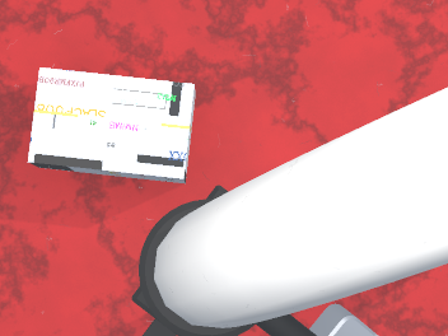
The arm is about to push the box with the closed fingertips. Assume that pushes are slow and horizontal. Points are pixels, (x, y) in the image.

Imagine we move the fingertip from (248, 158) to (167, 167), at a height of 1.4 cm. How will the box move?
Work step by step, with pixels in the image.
In the image, it goes mostly left.
The center of mass is at (114, 126).
The push's line passes below the center of mass.
Pushing left, below the center of mass, turns it clockwise.
Answer: It slides, and turns clockwise by about 15° (seen from above).
